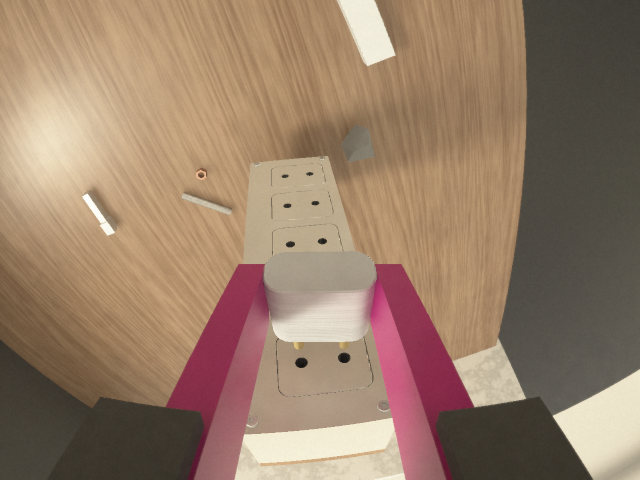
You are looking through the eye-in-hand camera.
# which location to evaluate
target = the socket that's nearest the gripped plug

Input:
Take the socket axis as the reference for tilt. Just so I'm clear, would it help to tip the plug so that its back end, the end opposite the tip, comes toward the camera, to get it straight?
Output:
No
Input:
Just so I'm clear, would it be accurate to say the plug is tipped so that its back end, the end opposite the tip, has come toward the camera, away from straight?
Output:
Yes
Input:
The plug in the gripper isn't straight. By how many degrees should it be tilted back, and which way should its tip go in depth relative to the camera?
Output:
3.2°, tip toward the camera
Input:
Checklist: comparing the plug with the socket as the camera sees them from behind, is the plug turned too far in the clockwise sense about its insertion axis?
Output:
Yes
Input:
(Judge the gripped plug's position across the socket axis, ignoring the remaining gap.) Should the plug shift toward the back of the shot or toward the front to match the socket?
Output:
Toward the front
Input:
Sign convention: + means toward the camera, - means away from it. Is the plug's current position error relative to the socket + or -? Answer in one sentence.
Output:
The error is -.
